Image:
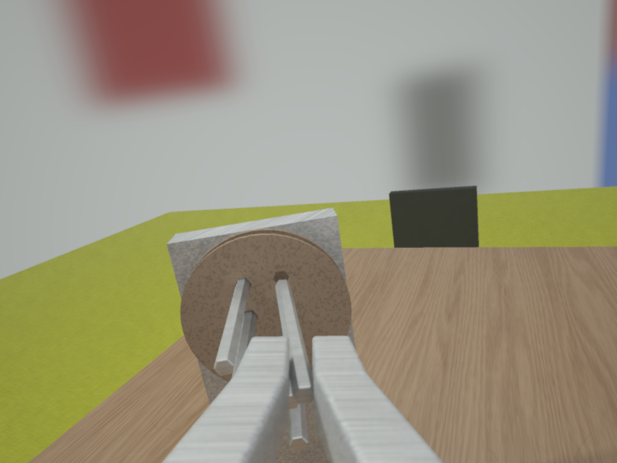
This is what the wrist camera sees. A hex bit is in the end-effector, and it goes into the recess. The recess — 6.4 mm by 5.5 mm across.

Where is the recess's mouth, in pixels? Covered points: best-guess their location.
(281, 278)
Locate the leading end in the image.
(282, 285)
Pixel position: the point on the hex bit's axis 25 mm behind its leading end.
(289, 318)
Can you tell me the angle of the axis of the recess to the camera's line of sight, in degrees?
22.5 degrees
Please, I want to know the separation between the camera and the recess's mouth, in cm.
15.7 cm
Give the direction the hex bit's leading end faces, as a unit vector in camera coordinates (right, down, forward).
[-0.15, -0.29, 0.95]
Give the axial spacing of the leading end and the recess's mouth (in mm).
7.8 mm
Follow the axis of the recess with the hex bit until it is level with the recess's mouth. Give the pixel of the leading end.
(282, 277)
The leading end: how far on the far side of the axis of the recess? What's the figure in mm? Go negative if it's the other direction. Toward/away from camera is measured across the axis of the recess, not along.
-0.5
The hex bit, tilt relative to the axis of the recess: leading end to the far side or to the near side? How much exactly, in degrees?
near side, 1.2 degrees
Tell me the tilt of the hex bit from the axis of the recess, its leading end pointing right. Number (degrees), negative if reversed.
-4.6
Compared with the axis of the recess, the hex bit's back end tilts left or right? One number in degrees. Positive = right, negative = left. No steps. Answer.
4.6
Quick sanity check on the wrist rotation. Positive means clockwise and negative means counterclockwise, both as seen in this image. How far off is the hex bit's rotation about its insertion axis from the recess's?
8.8°
